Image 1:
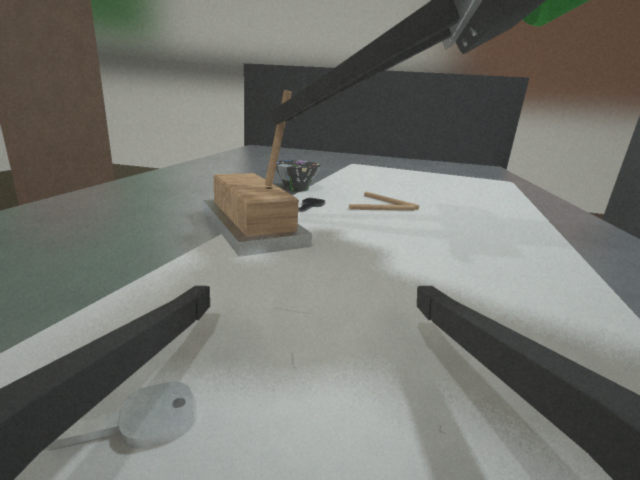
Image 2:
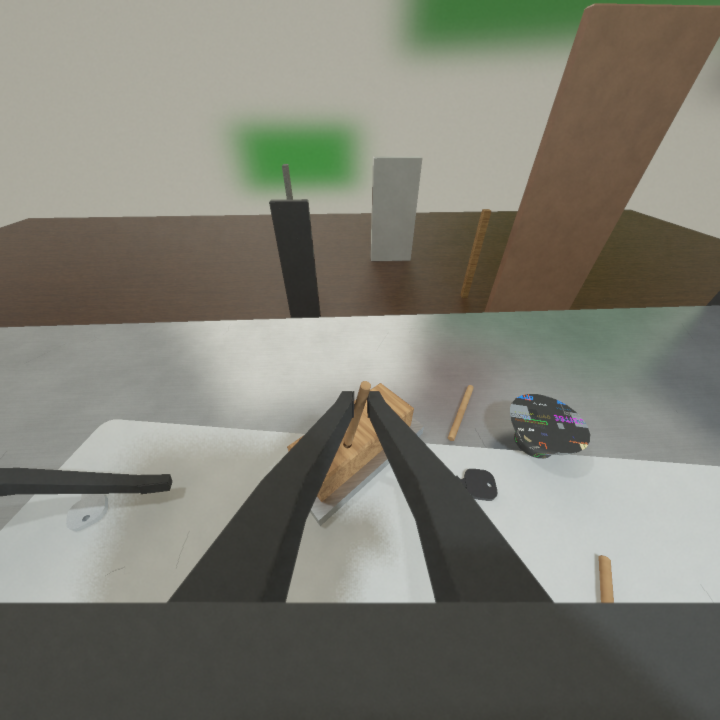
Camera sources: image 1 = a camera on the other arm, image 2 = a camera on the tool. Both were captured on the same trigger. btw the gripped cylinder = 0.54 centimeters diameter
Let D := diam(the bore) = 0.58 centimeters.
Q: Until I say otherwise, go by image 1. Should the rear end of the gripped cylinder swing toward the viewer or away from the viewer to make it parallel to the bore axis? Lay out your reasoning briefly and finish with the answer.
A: If it were straight, the gripped cylinder would be seen about 77° from end-on
It's seen about 84° from end-on
Its rear end leans 84 - 77 = 7° away from the viewer, so its lower end points toward the viewer
=> toward
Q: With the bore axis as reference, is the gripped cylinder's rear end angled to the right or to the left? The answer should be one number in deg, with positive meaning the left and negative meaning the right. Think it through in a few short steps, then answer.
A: Lower end at [268, 185]
50 mm back along its center line: [283, 113]
If it were straight, that would be at [269, 111]
The difference has a component of 14.0 px to the right
At about 1.5 px/mm, that's 14.0 / 1.5 = 9.3 mm
Its rear end leans asin(9.3 / 50) = 11° that way, so its lower end points to the left
=> -11
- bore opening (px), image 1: [269, 188]
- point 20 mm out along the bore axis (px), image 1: [269, 159]
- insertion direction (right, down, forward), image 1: [-0.06, 0.93, 0.35]
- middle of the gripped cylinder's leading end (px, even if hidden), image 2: [348, 441]
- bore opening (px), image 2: [347, 444]
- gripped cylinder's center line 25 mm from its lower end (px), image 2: [353, 423]
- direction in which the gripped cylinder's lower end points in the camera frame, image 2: [-0.17, 0.66, 0.74]
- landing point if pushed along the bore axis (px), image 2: [348, 443]
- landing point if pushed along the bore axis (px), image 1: [268, 187]
